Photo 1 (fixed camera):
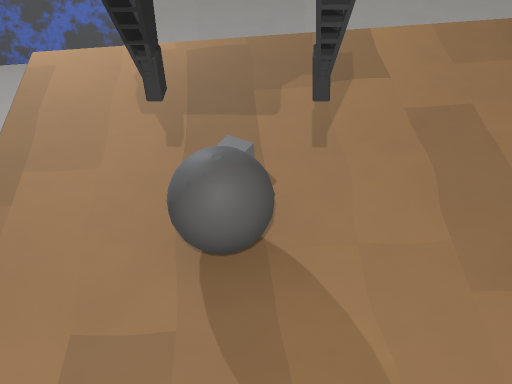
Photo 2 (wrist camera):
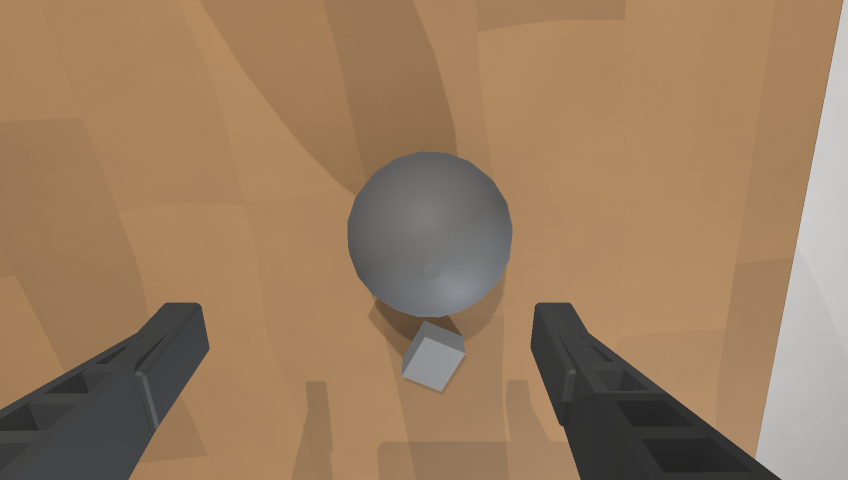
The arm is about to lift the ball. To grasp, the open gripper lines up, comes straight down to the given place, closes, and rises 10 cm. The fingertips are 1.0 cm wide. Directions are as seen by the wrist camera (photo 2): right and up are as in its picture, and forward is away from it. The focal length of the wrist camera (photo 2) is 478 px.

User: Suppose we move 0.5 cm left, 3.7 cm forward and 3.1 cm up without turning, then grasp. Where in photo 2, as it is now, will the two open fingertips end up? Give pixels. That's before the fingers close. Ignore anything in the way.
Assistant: (244, 205) and (488, 206)

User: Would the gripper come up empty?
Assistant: Yes.
